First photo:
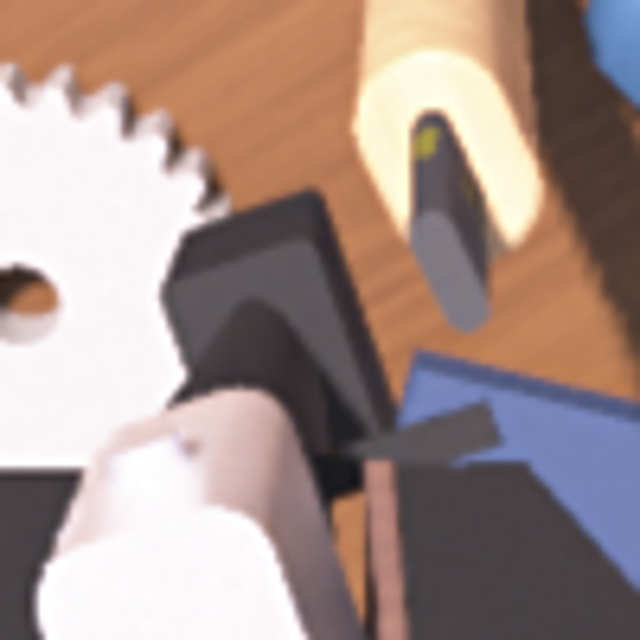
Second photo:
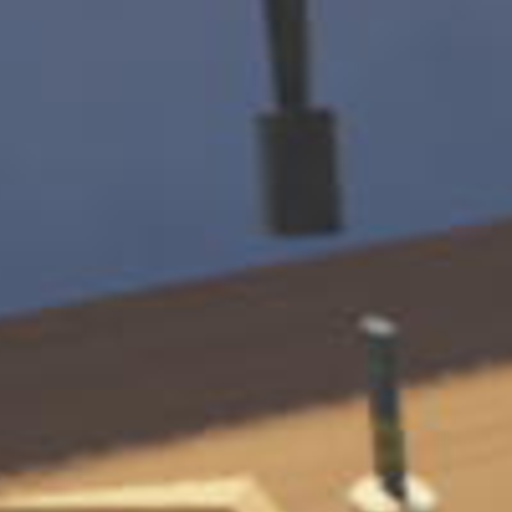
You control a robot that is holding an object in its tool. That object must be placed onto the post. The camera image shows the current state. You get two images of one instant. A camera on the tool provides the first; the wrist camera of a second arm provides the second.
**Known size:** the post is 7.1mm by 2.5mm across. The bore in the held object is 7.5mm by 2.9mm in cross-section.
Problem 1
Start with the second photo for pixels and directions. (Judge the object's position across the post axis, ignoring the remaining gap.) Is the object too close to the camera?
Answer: No.
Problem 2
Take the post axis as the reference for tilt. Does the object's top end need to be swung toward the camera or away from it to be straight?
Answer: The top end needs to be swung toward the camera.
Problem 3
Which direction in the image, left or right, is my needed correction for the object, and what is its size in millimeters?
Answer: Right, 7.8 mm
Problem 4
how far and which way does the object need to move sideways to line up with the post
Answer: 7.8 mm right
